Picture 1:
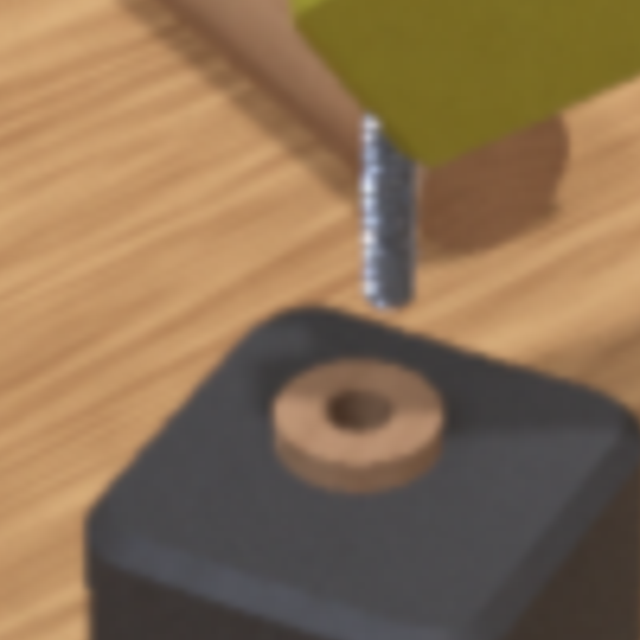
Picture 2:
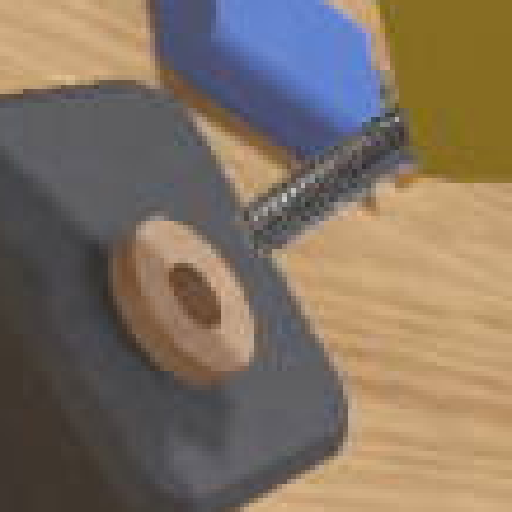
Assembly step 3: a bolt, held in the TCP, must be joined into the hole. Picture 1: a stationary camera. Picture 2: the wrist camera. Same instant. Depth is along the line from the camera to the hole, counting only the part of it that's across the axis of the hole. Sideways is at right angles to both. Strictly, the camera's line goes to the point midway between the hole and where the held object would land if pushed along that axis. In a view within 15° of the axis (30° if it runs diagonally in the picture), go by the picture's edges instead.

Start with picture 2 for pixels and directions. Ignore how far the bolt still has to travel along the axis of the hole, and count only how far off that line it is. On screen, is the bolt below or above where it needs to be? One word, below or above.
above
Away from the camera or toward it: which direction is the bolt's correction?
Away from the camera.
